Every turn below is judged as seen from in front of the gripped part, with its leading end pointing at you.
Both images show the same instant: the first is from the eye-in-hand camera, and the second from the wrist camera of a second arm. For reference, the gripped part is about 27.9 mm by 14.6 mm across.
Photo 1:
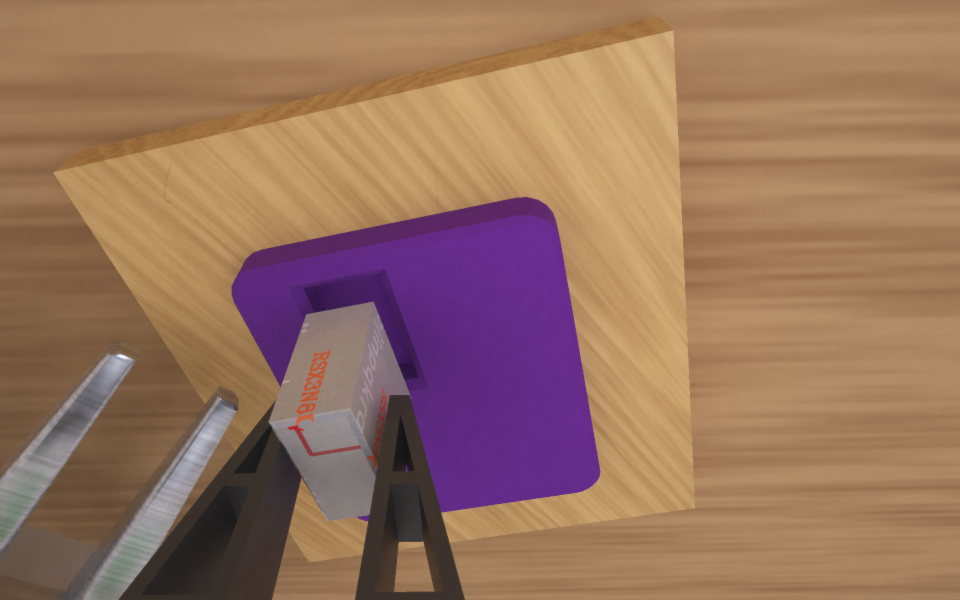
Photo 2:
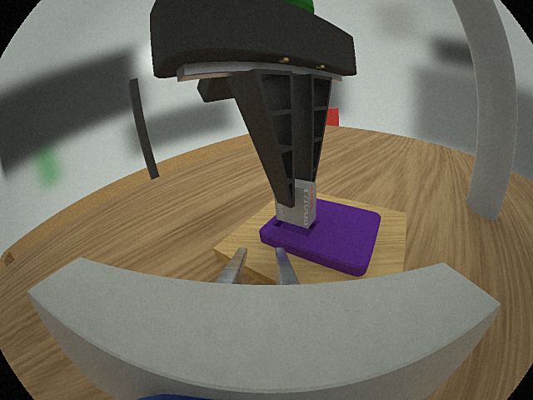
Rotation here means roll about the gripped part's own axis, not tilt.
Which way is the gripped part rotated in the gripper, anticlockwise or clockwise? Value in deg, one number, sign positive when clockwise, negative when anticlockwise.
12
